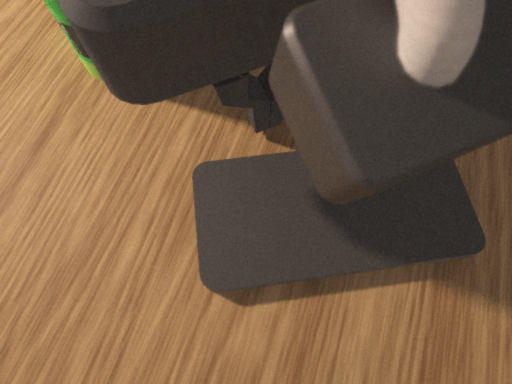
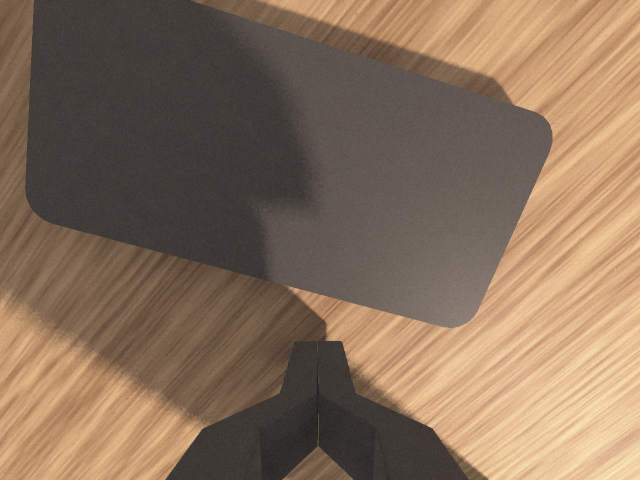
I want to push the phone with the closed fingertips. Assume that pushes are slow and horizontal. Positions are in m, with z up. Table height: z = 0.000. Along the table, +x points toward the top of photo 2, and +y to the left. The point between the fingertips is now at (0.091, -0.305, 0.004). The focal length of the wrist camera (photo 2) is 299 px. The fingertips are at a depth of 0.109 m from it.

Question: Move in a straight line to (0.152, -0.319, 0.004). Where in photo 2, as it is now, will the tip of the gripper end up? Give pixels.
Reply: (360, 196)

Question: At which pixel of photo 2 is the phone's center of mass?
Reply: (285, 170)

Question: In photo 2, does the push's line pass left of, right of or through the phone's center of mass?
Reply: Right of it

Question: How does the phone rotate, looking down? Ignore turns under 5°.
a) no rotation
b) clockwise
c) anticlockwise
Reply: c

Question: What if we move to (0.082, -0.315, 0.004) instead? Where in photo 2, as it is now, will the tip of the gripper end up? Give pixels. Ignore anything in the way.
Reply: (343, 384)

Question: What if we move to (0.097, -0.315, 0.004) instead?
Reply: (344, 348)

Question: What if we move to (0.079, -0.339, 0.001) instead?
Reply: (406, 386)

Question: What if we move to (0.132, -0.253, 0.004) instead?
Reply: (161, 256)
